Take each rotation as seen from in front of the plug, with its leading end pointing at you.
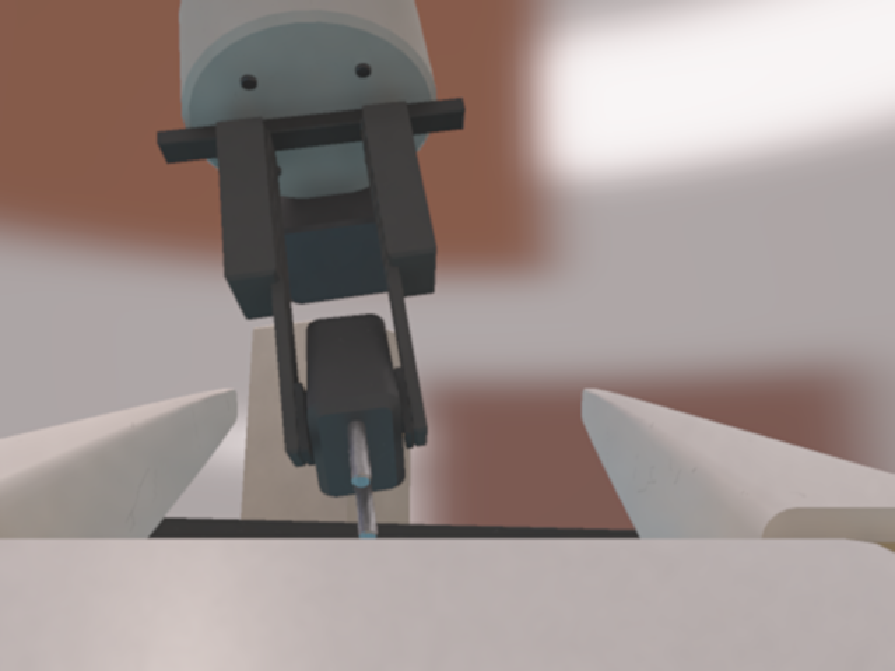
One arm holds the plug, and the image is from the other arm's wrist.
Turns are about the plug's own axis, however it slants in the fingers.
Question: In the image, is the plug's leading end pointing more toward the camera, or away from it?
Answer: Toward

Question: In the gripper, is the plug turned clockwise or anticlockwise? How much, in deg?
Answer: Clockwise, 2.6 degrees
